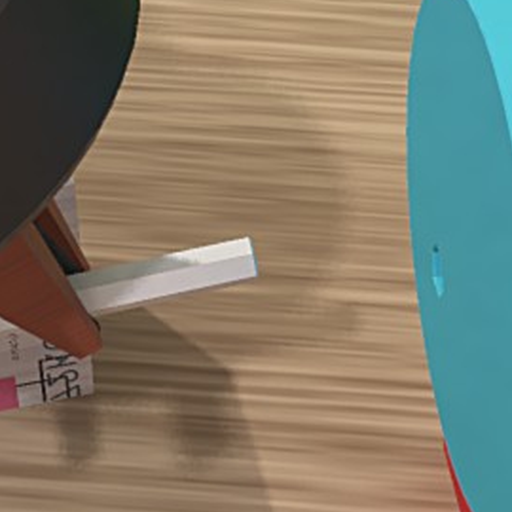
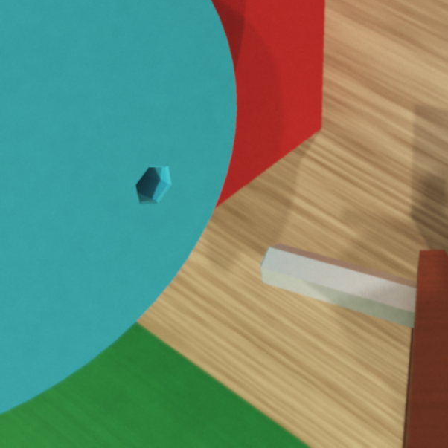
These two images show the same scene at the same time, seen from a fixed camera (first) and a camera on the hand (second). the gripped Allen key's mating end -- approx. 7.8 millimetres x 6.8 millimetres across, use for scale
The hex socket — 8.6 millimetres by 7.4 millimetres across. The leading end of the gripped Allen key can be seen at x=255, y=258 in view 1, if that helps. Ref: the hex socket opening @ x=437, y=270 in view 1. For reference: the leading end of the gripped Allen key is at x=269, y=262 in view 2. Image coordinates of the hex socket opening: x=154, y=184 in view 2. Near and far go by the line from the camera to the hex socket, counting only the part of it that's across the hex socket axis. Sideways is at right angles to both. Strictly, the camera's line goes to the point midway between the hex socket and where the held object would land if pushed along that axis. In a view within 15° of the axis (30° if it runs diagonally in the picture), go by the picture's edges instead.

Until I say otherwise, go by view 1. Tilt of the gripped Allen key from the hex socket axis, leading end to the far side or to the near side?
Near side
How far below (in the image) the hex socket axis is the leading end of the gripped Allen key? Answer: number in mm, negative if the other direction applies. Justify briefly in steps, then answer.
Leading end at x=255, y=258, hex socket at x=437, y=270
Gap along the axis ≈ 30.7 mm
Pushed straight in, it lands at x=433, y=241
Its miss has a component of 29.7 px toward the top of the picture
Scale that way ≈ 5.88 px/mm
Offset = 29.7 / 5.88 = 5.1 mm
So: -5.1
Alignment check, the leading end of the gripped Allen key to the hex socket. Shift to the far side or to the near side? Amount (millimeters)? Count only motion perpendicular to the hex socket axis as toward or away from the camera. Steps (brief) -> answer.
View 1: leading end at x=255, y=258, hex socket at x=437, y=270
View 2: leading end at x=269, y=262, hex socket at x=154, y=184
Let g be the gap along the axis, d the offset away from view 1's camera, and s the offset downward in view 1
s ≈ -5.1 mm
In view 1 it looks 30.3 mm out along the axis: 0.98 g + 0.19 d = 30.3
In view 2 it looks 24.0 mm out along the axis: 0.75 g + 0.66 d - 0.06 s = 24.0
Solving: g = 30.7 mm, d = 1.0 mm
So: Near side, 1.0 mm
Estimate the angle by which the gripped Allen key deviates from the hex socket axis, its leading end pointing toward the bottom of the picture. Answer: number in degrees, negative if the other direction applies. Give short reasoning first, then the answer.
Leading end at x=255, y=258
20 mm back along its center line: x=138, y=284
If it were straight, that would be at x=136, y=270
The difference has a component of 13.5 px toward the bottom of the picture
At about 6.01 px/mm, that's 13.5 / 6.01 = 2.2 mm
Its tail end leans asin(2.2 / 20) = 6° that way, so its leading end points toward the top of the picture
So: -6
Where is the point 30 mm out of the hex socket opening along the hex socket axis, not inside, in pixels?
x=262, y=288
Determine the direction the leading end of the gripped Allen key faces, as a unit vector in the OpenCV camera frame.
[0.97, -0.20, 0.12]
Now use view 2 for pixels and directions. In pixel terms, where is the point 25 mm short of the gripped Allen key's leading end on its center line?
x=396, y=298
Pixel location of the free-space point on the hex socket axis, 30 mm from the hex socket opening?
x=273, y=234
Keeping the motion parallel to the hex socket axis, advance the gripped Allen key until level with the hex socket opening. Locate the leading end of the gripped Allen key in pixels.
x=147, y=208
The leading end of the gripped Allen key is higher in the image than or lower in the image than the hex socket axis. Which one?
Lower
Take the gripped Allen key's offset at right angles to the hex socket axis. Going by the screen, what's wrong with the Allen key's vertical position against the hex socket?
It's low
